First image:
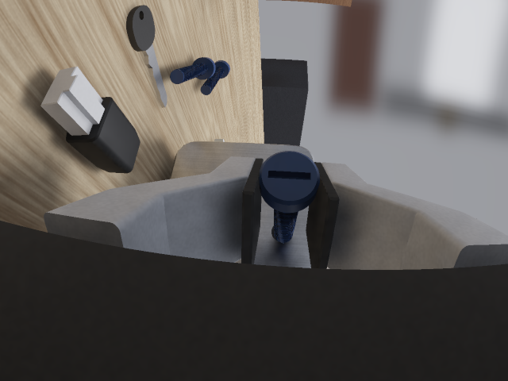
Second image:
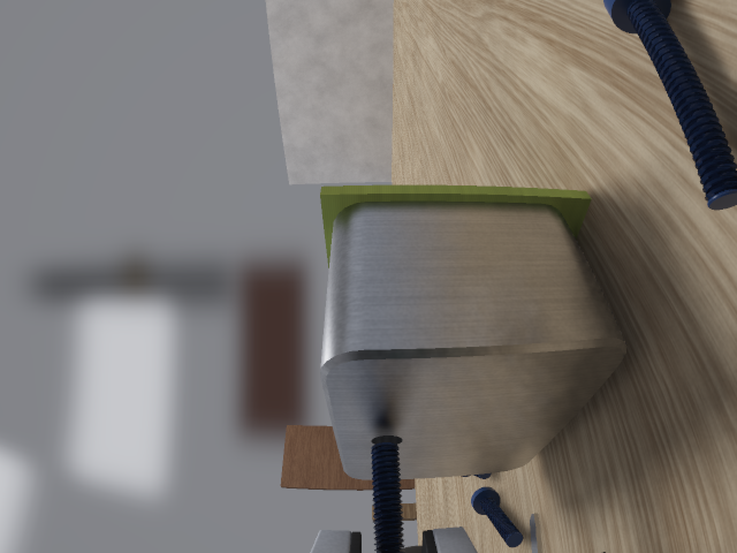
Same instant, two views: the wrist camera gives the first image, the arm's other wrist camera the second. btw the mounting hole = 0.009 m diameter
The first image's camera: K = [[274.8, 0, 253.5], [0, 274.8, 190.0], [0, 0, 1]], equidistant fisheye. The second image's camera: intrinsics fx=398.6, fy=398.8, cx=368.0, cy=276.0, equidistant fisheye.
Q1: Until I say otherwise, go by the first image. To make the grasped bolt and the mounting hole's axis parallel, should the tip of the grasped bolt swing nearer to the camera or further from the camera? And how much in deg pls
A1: 1 degree nearer
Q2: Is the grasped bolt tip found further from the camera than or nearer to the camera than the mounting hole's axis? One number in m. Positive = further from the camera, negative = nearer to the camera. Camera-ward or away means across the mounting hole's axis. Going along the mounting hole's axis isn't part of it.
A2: -0.0018
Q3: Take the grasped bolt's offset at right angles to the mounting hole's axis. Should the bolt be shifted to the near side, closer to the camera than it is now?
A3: No
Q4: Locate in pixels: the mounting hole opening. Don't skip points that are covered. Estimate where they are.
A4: [281, 231]
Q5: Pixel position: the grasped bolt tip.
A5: [283, 234]
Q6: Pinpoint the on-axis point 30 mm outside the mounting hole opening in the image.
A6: [285, 204]
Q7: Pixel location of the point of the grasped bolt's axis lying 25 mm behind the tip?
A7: [285, 213]
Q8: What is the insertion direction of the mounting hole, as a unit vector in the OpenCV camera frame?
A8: [0.05, 0.44, 0.90]
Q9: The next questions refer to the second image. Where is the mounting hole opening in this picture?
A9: [387, 440]
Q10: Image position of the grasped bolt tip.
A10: [384, 446]
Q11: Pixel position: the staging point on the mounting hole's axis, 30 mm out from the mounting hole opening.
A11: [389, 543]
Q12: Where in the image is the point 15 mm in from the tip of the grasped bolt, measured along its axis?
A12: [387, 498]
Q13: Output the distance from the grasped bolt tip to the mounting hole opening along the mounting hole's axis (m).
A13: 0.0025
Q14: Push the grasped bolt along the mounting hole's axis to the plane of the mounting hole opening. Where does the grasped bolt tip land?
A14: [384, 438]
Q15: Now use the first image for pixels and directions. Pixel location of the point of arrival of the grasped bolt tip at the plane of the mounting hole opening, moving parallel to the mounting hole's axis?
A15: [283, 236]
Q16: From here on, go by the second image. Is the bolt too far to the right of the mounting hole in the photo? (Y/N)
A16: N
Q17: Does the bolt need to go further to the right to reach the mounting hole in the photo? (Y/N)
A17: Y
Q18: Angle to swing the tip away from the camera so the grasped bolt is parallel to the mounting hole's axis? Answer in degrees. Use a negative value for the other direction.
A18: -1
